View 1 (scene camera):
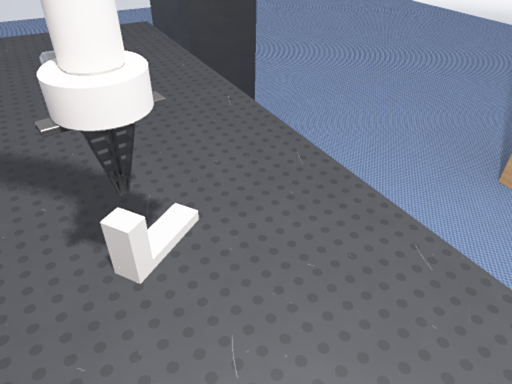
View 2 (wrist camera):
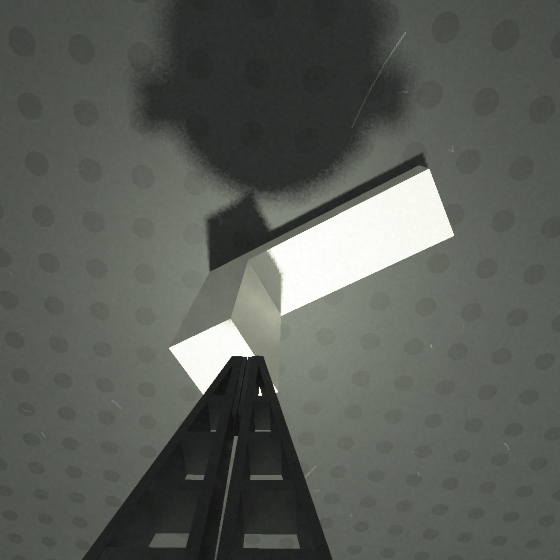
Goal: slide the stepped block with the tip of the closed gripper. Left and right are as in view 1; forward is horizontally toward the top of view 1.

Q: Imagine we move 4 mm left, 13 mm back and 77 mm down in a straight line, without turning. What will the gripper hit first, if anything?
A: The stepped block
